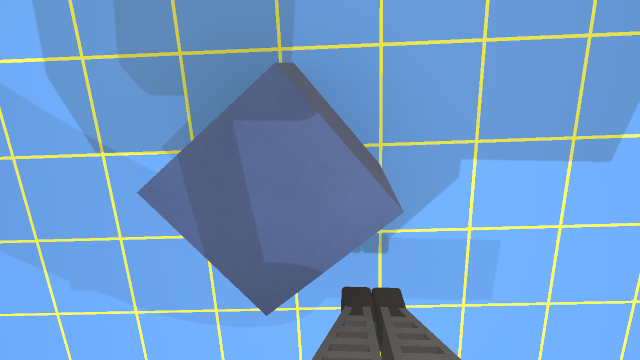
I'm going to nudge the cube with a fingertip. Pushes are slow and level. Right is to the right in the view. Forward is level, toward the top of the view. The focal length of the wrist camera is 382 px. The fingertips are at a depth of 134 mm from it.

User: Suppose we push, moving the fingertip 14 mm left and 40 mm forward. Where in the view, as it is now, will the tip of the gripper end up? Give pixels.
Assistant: (330, 193)

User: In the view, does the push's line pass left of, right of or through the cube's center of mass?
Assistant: Right of it

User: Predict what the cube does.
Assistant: It slides, and turns counterclockwise by about 5° (seen from above).
